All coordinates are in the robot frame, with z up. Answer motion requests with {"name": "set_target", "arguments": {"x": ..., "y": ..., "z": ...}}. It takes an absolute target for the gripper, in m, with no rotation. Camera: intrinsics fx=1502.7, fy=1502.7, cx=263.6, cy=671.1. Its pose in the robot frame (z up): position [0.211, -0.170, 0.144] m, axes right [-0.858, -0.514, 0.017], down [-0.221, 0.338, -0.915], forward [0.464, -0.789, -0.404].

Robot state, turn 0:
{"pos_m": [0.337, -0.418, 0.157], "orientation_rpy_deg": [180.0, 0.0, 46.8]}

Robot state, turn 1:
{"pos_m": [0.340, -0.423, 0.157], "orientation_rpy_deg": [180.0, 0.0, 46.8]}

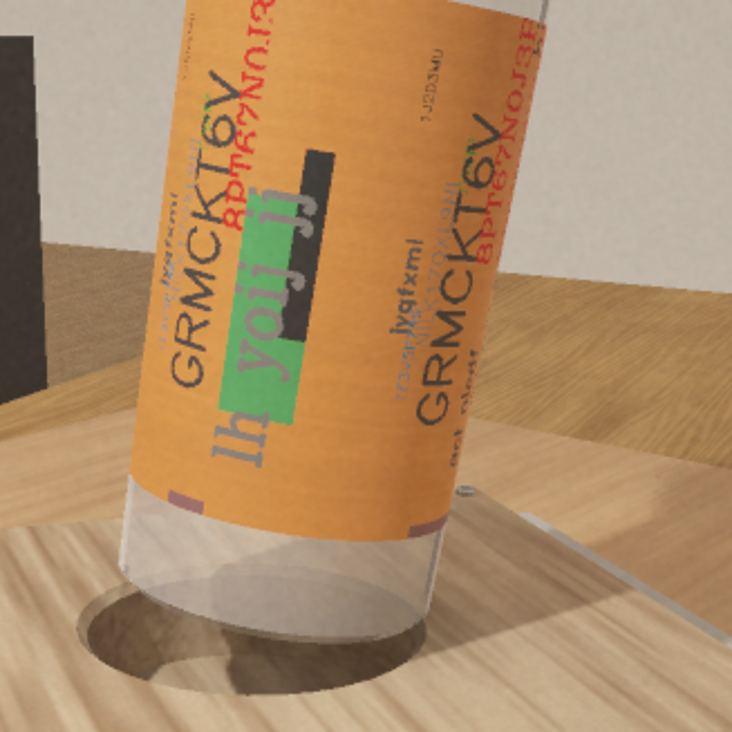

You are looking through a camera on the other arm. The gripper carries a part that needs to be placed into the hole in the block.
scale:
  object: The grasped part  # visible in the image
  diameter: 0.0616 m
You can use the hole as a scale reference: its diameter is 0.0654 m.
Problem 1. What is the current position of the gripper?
[0.340, -0.423, 0.157]
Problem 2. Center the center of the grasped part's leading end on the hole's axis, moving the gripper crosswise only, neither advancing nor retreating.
{"name": "set_target", "arguments": {"x": 0.343, "y": -0.421, "z": 0.157}}
